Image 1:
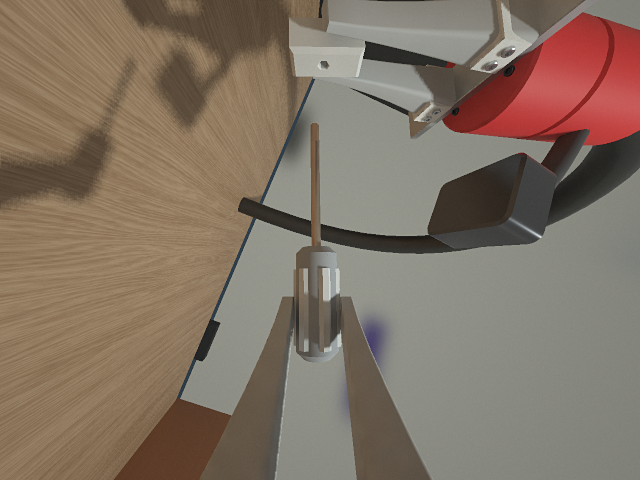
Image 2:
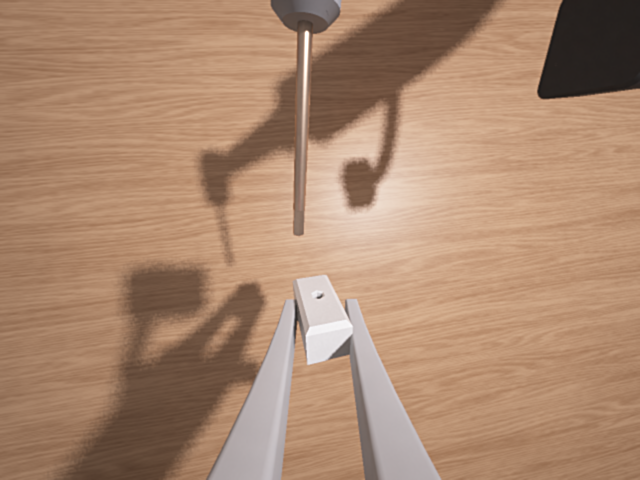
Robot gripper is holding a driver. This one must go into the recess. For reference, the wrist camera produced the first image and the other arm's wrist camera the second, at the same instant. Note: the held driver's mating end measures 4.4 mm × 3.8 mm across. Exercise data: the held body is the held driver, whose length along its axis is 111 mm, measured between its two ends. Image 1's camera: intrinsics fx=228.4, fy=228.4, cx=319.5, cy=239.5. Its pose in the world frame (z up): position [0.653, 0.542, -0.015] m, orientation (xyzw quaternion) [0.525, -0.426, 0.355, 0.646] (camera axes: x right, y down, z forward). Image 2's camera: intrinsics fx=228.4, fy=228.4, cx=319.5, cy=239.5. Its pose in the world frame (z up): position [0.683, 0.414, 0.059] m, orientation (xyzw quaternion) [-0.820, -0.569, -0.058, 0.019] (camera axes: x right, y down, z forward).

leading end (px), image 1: (314, 124)
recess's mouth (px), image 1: (323, 65)
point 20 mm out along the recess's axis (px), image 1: (323, 104)
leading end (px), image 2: (298, 234)
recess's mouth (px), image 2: (318, 294)
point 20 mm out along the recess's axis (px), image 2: (316, 252)
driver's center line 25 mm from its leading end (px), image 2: (300, 167)
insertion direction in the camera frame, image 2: [0.02, 0.91, 0.40]
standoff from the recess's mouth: 26.7 mm
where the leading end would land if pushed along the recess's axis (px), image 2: (302, 291)
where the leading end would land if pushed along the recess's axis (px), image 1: (314, 75)

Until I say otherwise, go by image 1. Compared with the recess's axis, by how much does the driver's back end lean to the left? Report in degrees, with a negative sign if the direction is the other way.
-1.0

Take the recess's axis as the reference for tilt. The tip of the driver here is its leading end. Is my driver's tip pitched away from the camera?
Yes.

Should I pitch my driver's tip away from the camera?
No.

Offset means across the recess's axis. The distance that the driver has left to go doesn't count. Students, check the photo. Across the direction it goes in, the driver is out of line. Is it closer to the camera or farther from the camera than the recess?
Farther

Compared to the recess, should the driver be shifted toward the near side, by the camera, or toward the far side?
Toward the near side, 6.1 mm.
